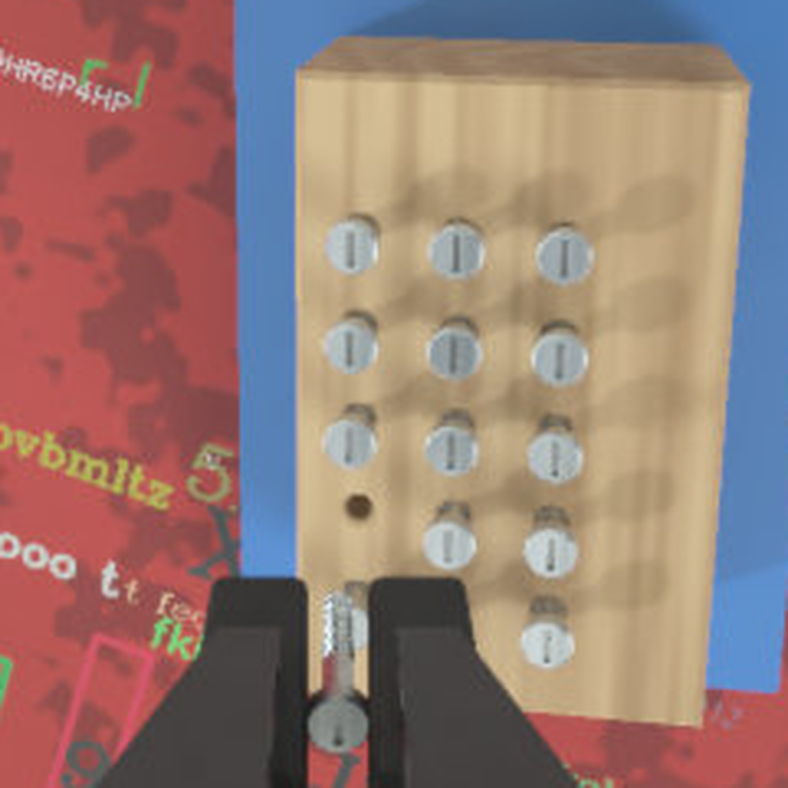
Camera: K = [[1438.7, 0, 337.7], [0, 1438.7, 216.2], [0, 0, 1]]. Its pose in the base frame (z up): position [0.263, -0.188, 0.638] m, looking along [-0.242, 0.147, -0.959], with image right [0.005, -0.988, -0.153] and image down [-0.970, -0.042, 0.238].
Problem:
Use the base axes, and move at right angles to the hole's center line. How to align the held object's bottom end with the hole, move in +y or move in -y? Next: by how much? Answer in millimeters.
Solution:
1 mm +y
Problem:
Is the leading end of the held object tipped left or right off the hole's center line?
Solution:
left
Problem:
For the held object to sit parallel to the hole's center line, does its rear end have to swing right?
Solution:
no
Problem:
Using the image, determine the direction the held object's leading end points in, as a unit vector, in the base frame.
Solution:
[0.00, 0.15, -0.99]
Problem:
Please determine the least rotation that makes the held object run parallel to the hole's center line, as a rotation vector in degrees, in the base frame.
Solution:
[-9, 0, 0]
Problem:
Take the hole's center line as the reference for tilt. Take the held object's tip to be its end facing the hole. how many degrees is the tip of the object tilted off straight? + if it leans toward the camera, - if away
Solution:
-3°
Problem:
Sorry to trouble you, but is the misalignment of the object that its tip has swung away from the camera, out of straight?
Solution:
Yes
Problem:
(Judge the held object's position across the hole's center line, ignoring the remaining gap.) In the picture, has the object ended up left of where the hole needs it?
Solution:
No
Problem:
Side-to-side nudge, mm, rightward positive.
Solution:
-1 mm
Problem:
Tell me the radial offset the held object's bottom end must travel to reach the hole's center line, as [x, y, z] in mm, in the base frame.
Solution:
[0.1, 1.0, 0.0]
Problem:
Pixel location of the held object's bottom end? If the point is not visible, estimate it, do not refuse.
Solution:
[338, 604]
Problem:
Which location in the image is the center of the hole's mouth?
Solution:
[358, 508]
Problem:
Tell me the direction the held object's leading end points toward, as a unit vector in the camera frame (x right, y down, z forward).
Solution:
[0.00, -0.24, 0.97]
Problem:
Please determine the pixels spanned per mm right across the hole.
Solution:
8.8
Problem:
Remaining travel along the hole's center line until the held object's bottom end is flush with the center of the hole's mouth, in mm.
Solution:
22 mm
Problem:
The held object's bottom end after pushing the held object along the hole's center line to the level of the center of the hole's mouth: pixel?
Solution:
[367, 510]
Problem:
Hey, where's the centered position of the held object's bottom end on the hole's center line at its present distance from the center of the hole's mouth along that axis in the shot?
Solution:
[328, 602]
